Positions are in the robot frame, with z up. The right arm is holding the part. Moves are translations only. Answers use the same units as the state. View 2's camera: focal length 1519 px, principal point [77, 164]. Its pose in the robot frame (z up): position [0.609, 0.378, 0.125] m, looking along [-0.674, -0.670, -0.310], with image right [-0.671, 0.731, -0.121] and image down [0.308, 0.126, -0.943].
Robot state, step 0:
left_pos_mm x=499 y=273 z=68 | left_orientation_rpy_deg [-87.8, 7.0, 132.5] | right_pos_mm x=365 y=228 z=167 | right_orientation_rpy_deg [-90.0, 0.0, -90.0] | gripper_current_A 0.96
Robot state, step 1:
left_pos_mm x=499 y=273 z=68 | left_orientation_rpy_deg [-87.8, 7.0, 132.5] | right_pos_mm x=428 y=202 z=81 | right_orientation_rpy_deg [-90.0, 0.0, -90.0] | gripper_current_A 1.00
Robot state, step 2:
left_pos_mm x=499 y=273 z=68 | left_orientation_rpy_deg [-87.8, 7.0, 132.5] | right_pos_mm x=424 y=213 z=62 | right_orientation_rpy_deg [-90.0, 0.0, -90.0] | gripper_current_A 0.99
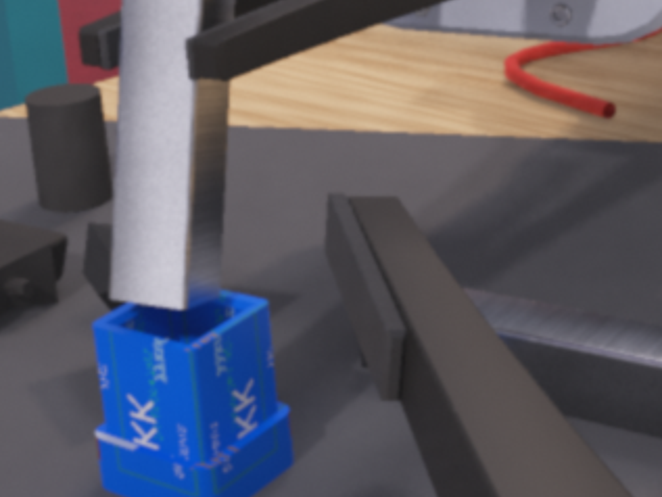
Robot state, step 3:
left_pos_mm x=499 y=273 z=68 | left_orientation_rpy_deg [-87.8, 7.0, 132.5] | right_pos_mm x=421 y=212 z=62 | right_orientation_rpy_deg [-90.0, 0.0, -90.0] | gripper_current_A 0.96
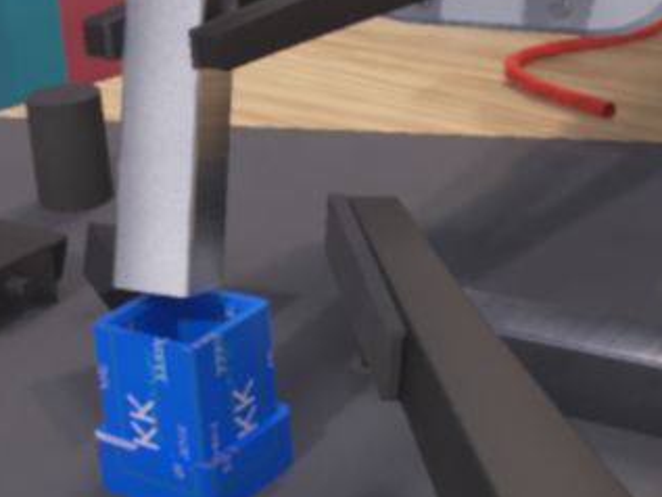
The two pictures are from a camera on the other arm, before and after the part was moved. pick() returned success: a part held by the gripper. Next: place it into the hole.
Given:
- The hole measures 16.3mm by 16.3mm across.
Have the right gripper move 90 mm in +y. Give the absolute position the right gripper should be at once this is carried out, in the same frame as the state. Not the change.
x=421 y=302 z=62
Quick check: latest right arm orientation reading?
[-90.0, 0.0, -90.0]
